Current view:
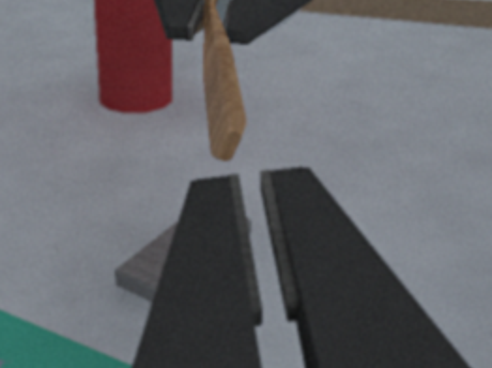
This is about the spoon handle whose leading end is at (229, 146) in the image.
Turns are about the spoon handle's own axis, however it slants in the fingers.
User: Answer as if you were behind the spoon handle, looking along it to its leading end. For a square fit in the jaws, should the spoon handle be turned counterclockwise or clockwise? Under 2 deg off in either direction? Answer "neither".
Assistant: Clockwise

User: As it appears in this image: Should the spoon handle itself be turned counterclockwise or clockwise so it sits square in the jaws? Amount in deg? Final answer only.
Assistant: Counterclockwise, 20 deg

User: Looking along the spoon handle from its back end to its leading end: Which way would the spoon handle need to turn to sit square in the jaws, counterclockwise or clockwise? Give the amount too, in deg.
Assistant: Clockwise, 20 deg

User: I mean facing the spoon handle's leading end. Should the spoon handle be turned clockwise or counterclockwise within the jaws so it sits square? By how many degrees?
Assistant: Counterclockwise, 20 deg

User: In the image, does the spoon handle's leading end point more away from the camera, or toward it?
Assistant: Toward
